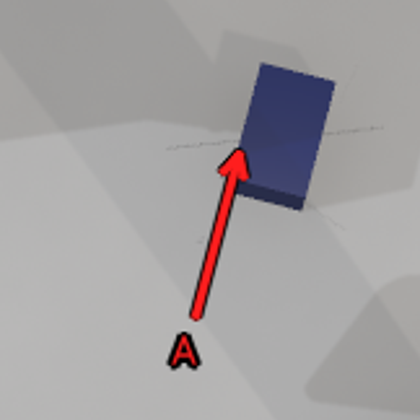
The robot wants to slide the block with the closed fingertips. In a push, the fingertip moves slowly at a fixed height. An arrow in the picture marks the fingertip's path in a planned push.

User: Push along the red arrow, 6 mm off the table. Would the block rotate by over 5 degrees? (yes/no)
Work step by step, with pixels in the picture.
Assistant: The push goes from (195, 316) to (239, 154).
In the picture, it goes mostly up.
The center of mass is at (281, 138).
The push's line passes left of the center of mass.
Pushing up, left of the center of mass, turns it clockwise.
Answer: yes
